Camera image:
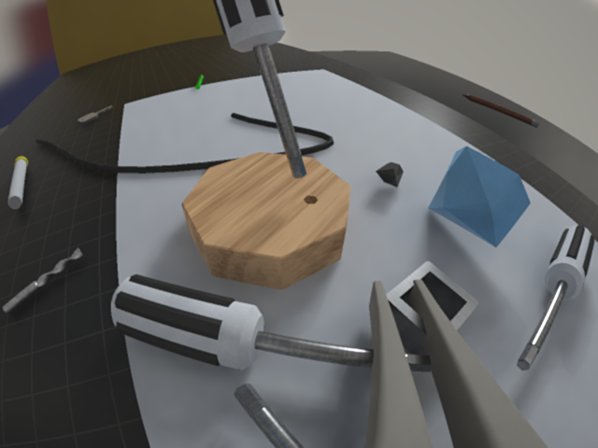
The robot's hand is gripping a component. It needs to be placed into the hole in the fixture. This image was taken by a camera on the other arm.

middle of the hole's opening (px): (310, 199)
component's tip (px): (300, 176)
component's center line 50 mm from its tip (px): (267, 69)
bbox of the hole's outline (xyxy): [303, 195, 318, 204]
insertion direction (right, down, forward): [-0.02, 0.74, 0.67]
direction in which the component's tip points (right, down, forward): [0.27, 0.85, 0.46]
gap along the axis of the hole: 11.0 mm
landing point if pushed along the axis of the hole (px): (299, 195)
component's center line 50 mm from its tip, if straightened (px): (303, 67)
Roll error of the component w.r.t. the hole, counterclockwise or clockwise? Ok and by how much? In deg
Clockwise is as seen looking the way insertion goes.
Can't tell exactly from this view: somewhere between 16° clockwise and 11° counterclockwise. A closer look or another angle would help.
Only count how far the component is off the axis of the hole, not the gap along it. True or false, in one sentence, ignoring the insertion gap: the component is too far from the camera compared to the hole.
True, it is too far from the camera.
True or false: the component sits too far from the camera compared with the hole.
True
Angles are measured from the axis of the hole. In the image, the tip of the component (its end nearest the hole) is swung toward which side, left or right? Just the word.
right
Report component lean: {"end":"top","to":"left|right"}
{"end":"top","to":"left"}
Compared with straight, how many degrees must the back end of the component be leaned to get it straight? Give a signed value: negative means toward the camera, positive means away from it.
-13°
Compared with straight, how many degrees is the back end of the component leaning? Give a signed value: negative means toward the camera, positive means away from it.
+13°
